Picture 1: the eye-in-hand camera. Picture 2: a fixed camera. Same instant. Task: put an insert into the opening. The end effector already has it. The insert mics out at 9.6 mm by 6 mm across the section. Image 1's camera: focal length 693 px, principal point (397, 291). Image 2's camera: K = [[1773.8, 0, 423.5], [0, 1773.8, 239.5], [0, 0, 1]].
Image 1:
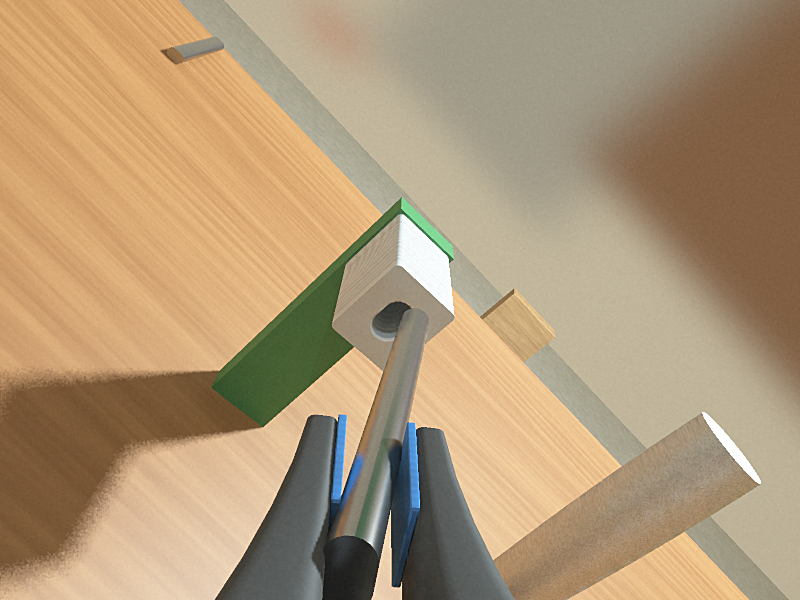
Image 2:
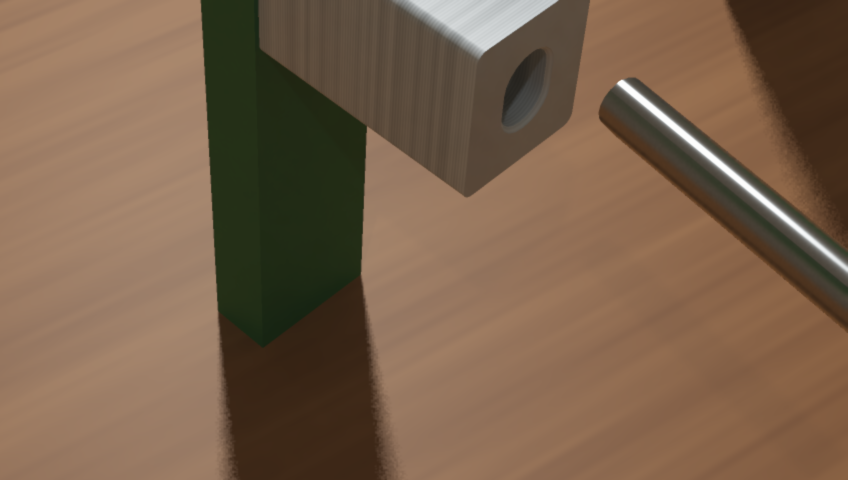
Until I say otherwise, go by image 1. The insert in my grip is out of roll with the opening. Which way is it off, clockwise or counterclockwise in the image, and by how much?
Counterclockwise, by 36°.
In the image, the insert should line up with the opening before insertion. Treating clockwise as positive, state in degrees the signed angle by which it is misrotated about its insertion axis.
-36°
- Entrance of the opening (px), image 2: (527, 90)
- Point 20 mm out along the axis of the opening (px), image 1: (389, 366)
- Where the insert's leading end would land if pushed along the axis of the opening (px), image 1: (413, 301)
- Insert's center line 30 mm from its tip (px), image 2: (825, 273)
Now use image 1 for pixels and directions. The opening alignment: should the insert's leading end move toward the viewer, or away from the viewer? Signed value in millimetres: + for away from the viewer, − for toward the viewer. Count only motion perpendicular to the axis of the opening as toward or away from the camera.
6
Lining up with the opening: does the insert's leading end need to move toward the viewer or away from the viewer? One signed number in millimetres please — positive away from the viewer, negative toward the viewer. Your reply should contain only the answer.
6
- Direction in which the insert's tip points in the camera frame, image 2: [-0.59, -0.58, 0.56]
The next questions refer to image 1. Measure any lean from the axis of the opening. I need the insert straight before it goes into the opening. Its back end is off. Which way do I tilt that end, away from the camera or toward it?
Away from the camera.
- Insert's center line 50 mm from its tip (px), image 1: (383, 442)
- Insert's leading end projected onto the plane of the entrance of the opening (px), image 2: (531, 45)
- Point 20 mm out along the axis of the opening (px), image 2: (664, 182)
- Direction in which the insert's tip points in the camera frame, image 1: [0.11, -0.27, 0.96]
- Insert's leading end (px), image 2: (626, 107)
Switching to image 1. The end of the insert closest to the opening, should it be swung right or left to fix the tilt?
It should be swung left.
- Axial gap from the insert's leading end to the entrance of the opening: 14 mm
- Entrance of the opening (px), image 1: (392, 321)
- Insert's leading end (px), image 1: (413, 329)
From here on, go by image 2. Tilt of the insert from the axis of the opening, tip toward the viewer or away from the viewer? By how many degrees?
Away, 9°
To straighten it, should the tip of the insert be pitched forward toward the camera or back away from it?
The tip should be pitched forward toward the camera.
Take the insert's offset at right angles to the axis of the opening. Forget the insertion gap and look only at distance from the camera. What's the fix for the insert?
Move it away from the camera.
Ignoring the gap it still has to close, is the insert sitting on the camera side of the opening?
Yes
